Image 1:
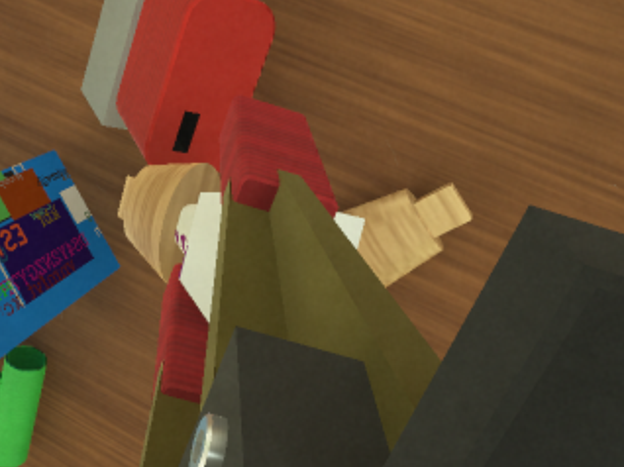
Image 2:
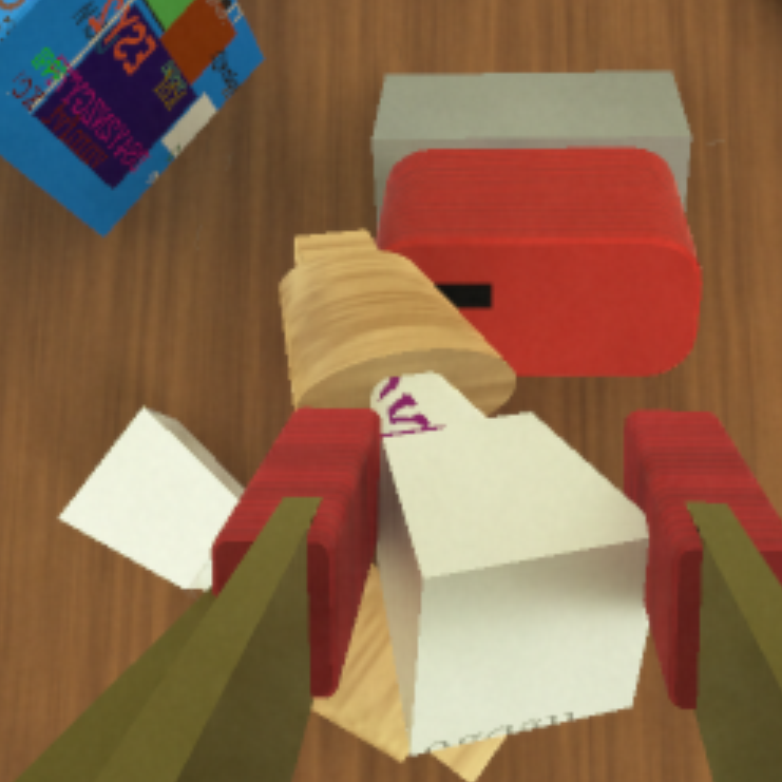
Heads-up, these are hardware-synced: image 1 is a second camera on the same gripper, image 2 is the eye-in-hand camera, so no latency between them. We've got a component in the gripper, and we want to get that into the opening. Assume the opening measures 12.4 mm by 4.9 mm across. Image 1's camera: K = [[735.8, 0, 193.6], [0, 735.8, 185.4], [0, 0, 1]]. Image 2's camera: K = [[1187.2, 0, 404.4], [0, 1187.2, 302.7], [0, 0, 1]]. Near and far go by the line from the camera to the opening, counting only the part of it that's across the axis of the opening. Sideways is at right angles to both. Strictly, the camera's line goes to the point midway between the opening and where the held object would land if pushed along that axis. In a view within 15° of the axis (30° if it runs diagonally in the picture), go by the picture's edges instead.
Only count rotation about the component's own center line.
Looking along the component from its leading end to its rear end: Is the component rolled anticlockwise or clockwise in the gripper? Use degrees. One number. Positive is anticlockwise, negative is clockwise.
5

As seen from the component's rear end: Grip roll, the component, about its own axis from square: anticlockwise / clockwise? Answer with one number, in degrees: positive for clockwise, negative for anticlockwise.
5
